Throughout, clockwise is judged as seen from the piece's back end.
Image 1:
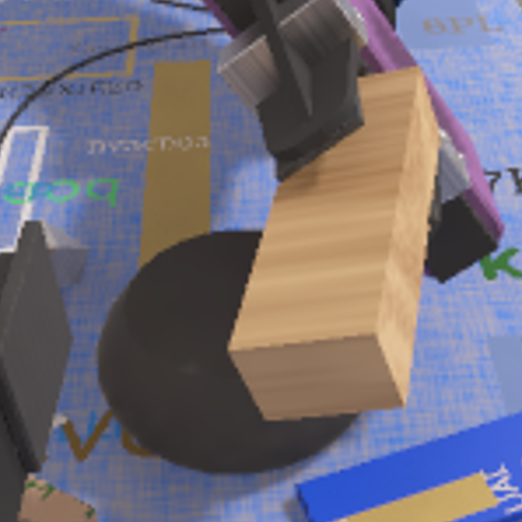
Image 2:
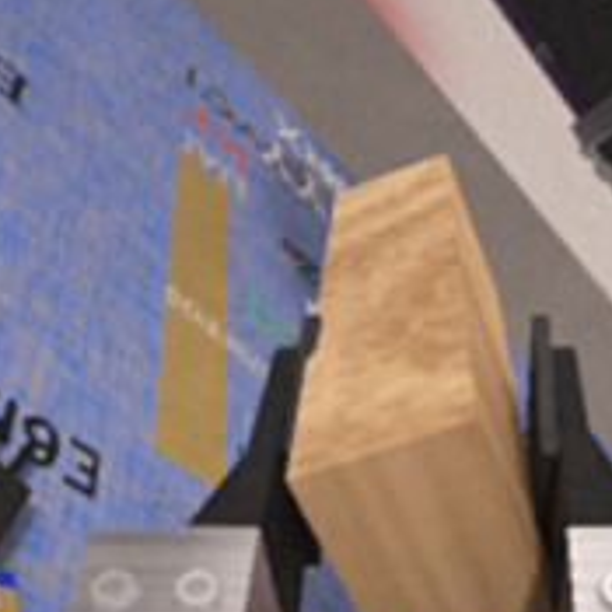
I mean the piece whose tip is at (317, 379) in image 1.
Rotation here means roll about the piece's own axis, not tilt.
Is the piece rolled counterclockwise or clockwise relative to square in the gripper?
Counterclockwise
